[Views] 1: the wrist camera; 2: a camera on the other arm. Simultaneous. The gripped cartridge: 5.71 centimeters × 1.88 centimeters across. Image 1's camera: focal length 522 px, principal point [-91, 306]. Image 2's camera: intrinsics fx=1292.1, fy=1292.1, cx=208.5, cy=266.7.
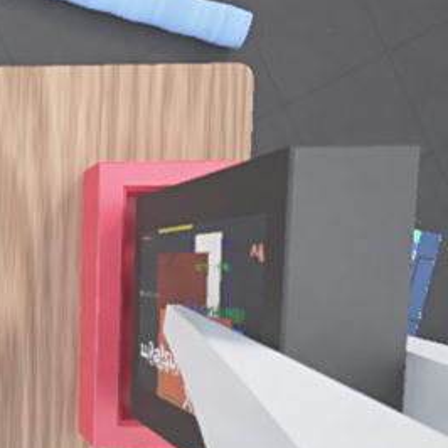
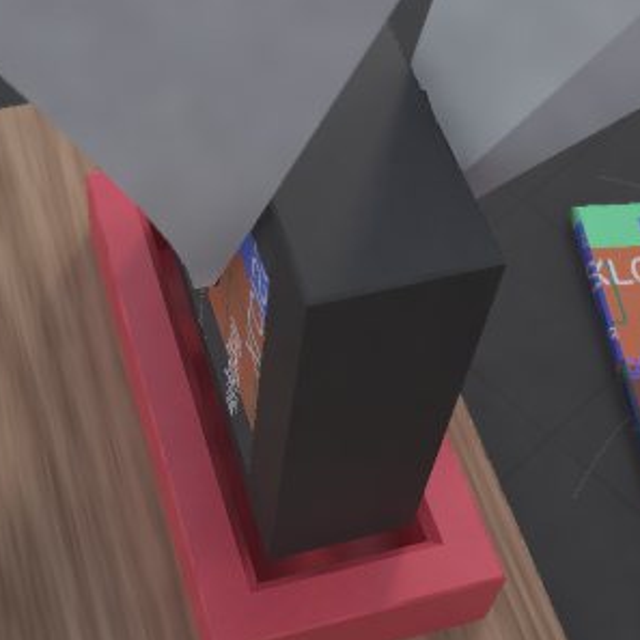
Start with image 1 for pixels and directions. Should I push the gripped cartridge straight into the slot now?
Yes. It's lined up and straight, so push it straight in.

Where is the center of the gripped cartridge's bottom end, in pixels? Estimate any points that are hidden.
[168, 307]

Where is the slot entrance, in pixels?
[168, 307]

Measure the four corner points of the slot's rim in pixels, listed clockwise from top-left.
[128, 190], [216, 189], [207, 421], [122, 421]

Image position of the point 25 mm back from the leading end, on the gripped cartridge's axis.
[223, 316]

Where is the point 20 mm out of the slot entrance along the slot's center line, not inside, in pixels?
[210, 314]

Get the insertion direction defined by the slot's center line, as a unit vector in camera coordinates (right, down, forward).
[0.03, -0.07, 1.00]

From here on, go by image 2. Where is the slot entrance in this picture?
[274, 354]

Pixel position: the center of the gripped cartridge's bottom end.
[274, 354]

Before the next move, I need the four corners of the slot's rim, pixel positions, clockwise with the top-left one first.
[144, 201], [287, 173], [429, 536], [258, 579]

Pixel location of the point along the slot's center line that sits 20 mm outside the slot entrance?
[284, 270]

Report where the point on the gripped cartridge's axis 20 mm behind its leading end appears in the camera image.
[285, 270]

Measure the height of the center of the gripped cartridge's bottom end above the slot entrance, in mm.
0.1 mm

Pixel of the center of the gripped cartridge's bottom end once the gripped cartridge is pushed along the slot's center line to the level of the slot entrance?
[274, 354]

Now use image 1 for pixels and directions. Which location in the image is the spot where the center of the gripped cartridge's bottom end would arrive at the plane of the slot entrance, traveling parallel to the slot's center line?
[168, 307]

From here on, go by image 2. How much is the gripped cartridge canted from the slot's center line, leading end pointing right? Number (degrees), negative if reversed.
0.0
